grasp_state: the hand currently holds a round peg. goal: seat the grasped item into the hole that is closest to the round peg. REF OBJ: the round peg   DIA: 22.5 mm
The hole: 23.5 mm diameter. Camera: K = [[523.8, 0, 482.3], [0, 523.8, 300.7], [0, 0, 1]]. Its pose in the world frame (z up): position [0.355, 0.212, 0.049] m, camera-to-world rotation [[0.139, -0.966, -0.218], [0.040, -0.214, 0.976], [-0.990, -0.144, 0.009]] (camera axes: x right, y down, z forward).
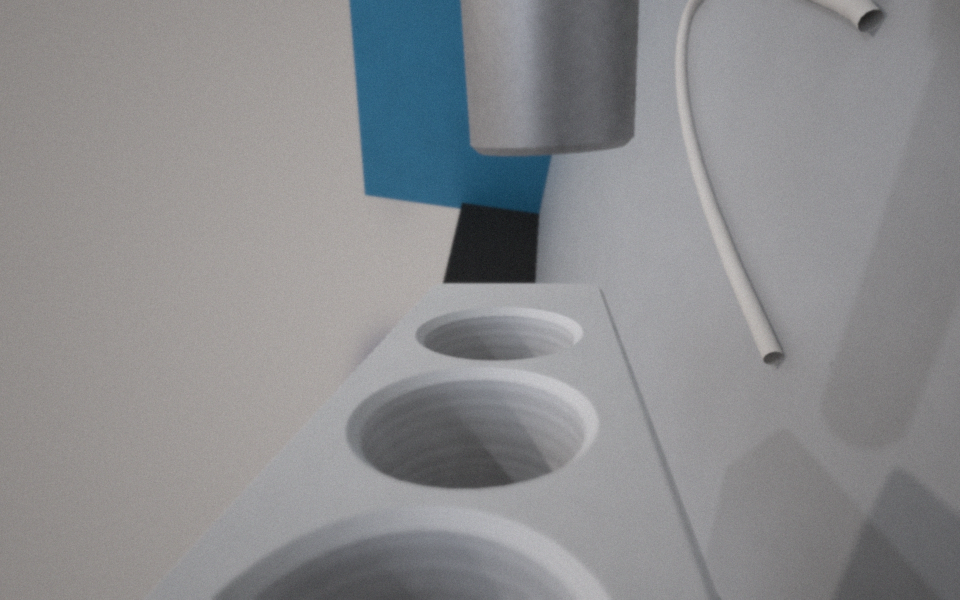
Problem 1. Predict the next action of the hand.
Swing the round peg's tail end 5° farther from the camera, pivoting on its tip. Move the round peg 8 mm left and 1 mm farther from the camera. Then slide it straight in.
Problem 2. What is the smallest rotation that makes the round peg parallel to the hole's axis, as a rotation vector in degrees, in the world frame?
[-1, 2, 5]
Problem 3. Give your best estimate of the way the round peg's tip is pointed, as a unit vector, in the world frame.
[-0.97, 0.14, -0.20]
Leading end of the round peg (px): (551, 148)
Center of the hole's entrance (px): (498, 329)
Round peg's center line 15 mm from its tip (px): (548, 28)
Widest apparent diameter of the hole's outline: 150 px
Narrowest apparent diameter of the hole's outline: 48 px
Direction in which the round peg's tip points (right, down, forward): [0.06, 0.94, 0.35]
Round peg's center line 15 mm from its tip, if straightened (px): (551, 30)
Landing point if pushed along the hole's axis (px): (549, 331)
